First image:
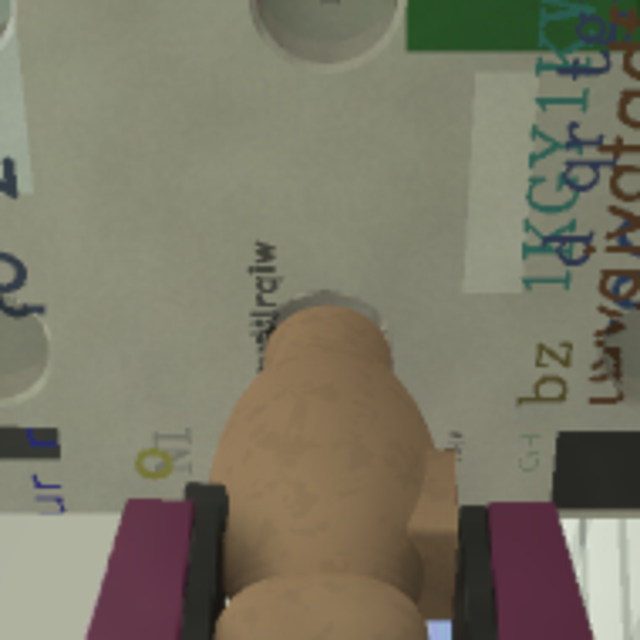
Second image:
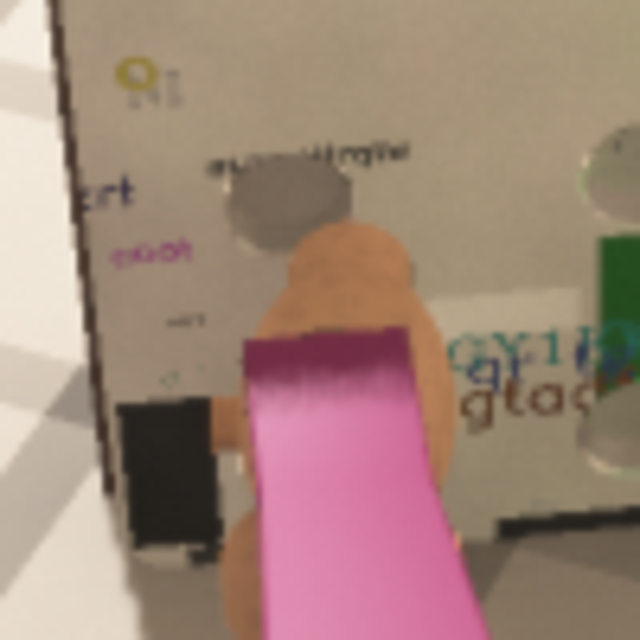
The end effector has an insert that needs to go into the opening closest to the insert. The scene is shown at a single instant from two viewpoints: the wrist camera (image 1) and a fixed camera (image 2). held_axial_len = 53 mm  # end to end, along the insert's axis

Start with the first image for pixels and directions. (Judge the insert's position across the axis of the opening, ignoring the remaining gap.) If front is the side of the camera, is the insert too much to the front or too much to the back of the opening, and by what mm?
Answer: Too much to the front, 5 mm.
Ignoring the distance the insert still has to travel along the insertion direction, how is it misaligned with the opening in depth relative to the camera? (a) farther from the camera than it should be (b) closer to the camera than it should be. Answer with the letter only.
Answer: b
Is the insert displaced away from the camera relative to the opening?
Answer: No
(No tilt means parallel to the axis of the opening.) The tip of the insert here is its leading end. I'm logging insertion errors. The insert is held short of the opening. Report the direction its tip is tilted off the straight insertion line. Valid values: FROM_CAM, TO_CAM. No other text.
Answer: TO_CAM
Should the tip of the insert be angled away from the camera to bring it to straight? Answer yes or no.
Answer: yes
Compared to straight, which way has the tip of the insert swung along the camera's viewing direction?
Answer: Toward the camera
